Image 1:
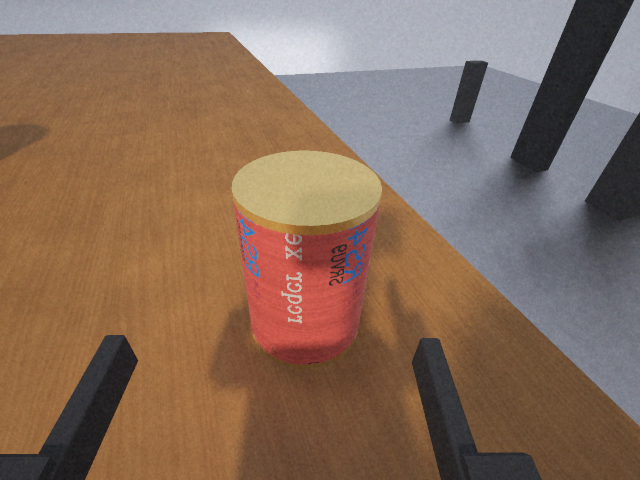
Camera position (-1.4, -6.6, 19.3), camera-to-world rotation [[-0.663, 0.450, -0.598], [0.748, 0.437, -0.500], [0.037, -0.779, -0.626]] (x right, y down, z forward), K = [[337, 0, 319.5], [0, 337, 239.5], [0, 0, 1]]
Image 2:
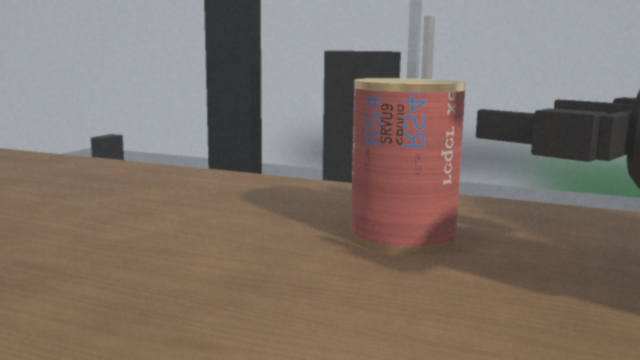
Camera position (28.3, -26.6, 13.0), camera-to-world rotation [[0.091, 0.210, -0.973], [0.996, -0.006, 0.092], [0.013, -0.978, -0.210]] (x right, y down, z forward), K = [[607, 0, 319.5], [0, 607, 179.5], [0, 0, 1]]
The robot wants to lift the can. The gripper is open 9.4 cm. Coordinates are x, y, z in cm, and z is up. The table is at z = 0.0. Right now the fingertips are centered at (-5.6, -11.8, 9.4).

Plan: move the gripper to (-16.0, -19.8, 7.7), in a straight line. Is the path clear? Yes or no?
No
